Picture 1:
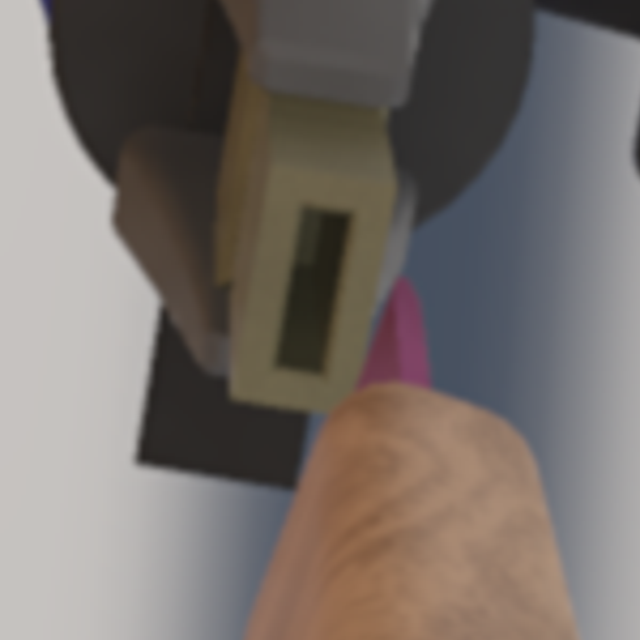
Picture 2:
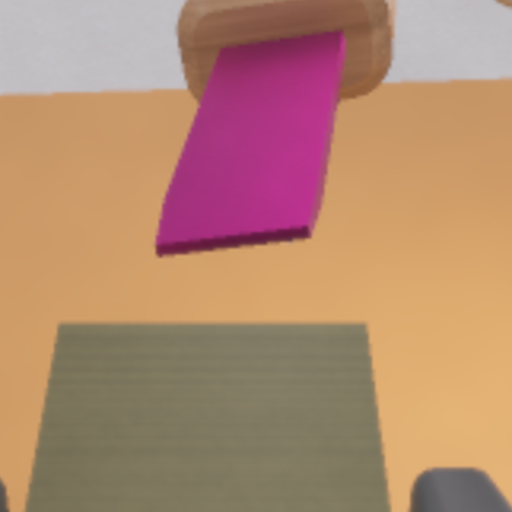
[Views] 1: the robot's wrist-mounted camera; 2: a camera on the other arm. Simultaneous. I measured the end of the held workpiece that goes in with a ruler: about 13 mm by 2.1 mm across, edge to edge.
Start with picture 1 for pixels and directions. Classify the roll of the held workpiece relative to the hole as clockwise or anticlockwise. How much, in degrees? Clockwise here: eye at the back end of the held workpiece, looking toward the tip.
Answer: 10° clockwise
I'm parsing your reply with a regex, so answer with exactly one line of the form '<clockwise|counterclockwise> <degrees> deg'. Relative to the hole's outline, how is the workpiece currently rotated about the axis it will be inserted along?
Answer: clockwise 10 deg
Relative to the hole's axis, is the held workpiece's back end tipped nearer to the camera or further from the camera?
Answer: nearer
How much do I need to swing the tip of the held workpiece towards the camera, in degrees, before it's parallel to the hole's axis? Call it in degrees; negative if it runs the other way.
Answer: 7
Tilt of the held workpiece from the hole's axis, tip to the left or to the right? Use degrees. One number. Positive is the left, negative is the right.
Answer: -2
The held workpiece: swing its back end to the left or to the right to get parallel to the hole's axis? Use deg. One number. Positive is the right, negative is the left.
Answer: 2
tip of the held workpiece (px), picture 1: (377,346)
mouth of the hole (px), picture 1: (312,294)
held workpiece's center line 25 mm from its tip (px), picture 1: (381,436)
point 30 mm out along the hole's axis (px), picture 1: (324,430)
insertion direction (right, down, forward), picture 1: [0.10, -0.26, 0.96]
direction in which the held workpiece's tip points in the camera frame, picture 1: [0.14, -0.15, 0.98]
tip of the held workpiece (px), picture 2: (232,241)
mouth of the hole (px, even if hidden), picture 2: (213,388)
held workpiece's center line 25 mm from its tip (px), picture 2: (261,131)
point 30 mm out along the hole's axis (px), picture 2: (217,206)
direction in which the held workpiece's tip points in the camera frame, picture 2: [-0.10, 0.62, -0.78]
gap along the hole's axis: 13.9 mm
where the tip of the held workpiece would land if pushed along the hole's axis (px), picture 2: (231,332)
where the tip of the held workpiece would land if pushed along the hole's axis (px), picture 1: (368,288)
